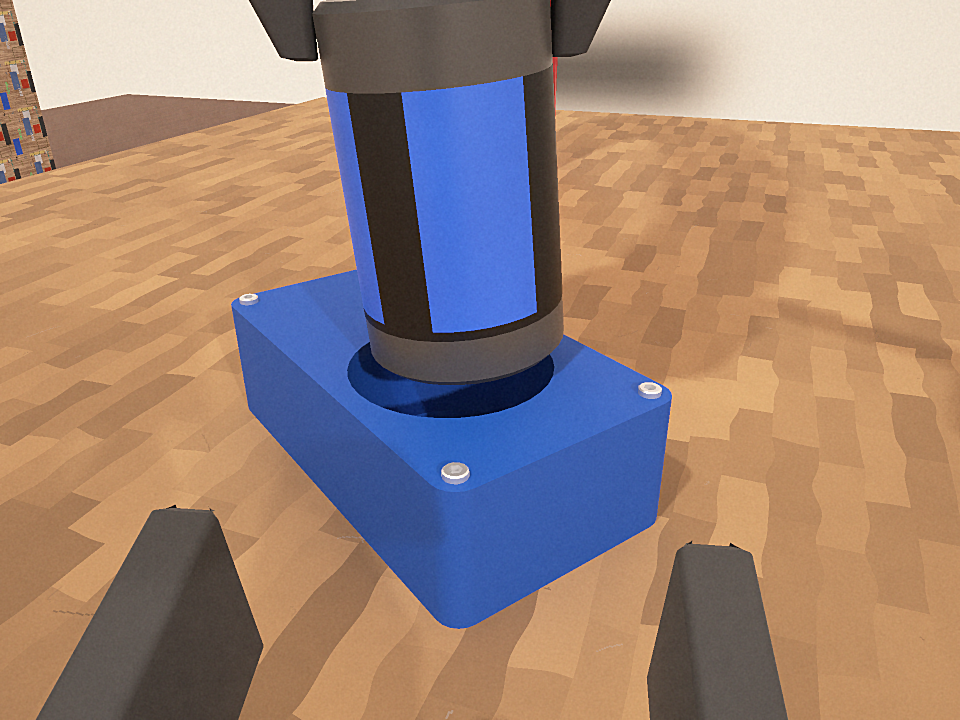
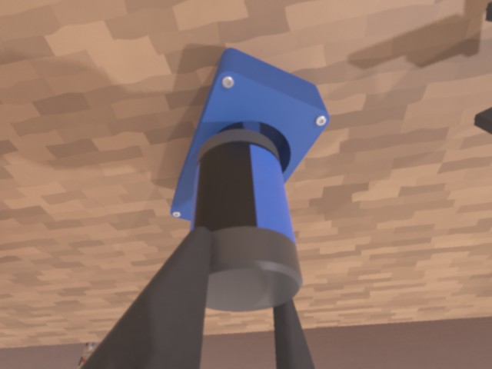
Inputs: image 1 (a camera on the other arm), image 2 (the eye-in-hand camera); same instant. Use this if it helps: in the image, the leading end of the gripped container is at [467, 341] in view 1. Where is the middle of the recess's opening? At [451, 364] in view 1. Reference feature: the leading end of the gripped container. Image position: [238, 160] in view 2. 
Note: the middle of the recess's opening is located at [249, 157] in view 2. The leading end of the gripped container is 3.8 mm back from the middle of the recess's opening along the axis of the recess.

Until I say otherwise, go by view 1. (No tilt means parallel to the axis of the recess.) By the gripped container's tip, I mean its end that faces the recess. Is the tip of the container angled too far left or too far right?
Too far right
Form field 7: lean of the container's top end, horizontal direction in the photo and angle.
Left, 5°
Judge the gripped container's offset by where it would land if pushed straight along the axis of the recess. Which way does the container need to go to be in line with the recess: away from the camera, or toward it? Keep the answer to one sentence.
It needs to go toward the camera.
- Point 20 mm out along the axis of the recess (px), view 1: [449, 291]
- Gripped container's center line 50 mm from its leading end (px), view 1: [446, 146]
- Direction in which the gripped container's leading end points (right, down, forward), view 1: [0.09, 0.88, 0.46]
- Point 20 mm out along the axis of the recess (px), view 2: [249, 178]
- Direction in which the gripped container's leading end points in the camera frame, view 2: [-0.05, -0.73, 0.68]
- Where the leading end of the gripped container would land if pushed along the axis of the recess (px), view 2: [238, 156]
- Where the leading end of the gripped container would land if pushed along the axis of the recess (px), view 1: [467, 354]
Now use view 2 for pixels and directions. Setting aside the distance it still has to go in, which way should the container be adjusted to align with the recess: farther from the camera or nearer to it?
Farther
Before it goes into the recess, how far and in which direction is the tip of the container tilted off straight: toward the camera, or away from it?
4° toward the camera
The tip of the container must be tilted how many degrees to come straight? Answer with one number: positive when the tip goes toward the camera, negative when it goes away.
-4°
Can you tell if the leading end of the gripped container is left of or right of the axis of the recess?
Left
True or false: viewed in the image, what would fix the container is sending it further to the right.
True
